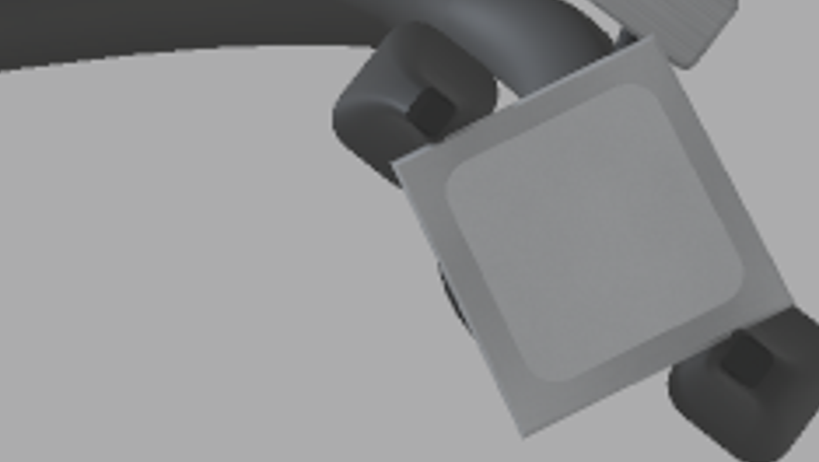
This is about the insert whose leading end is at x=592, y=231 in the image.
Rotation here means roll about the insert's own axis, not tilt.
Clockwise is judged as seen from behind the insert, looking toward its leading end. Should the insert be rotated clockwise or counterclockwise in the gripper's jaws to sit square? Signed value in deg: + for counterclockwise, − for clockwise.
-25.8
